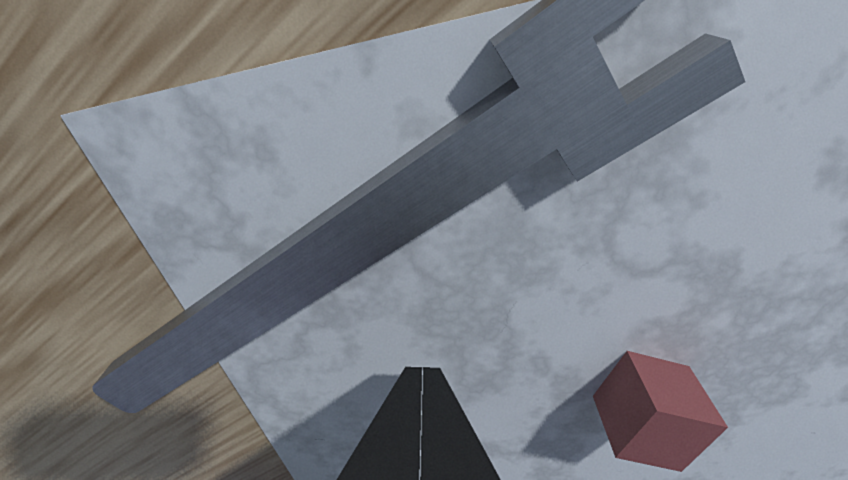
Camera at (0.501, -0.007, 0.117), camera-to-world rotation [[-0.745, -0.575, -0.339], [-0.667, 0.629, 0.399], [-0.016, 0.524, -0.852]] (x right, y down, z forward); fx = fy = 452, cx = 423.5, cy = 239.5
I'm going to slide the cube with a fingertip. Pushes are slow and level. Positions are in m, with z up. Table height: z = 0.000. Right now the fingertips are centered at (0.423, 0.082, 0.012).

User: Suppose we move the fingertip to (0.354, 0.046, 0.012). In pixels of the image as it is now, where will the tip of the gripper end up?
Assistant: (637, 418)

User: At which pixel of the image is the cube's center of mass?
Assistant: (653, 410)

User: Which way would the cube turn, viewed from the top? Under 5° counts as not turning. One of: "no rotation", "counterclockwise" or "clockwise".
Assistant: counterclockwise
